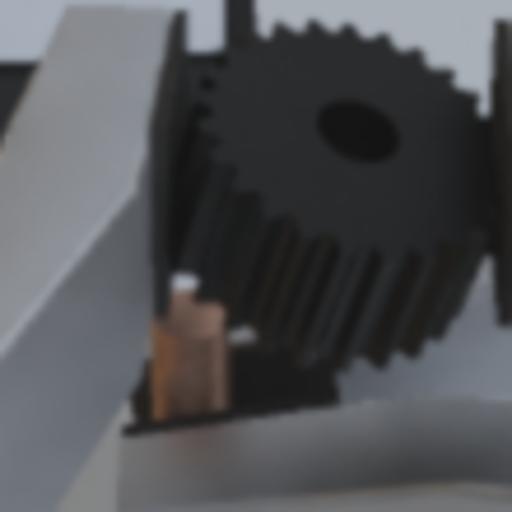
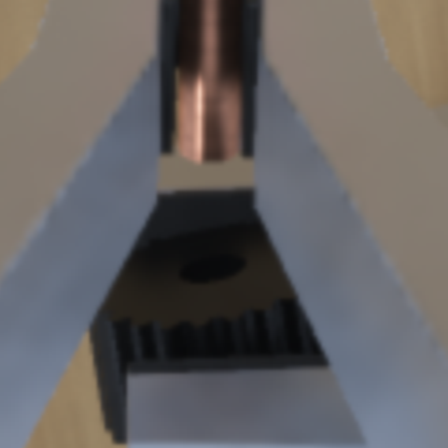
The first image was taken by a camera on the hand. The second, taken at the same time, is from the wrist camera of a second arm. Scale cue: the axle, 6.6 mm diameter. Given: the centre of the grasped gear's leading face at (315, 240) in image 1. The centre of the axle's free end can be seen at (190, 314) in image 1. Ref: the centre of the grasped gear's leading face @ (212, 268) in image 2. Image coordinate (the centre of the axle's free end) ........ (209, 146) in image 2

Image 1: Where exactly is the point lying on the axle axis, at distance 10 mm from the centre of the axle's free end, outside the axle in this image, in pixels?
(189, 214)

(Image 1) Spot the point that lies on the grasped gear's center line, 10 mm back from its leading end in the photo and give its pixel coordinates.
(348, 155)

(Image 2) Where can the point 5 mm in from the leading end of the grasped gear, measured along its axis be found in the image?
(220, 318)

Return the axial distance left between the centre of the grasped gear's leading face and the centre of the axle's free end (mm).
7.5 mm

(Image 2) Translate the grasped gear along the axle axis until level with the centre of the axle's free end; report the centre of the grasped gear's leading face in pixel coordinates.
(213, 202)

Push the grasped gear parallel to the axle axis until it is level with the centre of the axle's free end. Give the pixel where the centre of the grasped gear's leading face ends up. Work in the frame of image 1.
(314, 314)

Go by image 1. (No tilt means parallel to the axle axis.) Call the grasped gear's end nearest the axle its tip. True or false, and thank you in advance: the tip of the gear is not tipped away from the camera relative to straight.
False

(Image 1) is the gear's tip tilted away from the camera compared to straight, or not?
yes

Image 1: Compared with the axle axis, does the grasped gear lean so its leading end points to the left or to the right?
left

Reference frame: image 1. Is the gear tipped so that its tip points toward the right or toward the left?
Its tip points toward the left.

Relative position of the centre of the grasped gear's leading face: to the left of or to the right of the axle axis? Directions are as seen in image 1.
right

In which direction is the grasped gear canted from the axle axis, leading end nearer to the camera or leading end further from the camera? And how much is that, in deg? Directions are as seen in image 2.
further, 14°

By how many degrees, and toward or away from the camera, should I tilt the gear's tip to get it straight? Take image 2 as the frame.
14 degrees, toward the camera.

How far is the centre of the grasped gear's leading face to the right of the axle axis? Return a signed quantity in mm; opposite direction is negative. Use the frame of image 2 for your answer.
0.5
